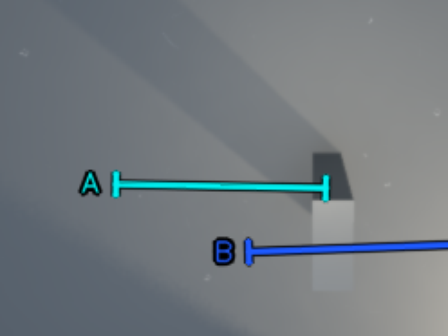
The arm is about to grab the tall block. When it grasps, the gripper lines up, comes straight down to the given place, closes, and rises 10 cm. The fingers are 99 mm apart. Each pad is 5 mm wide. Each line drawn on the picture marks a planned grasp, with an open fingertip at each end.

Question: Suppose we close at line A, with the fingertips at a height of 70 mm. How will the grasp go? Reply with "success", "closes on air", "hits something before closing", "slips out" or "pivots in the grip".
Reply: hits something before closing
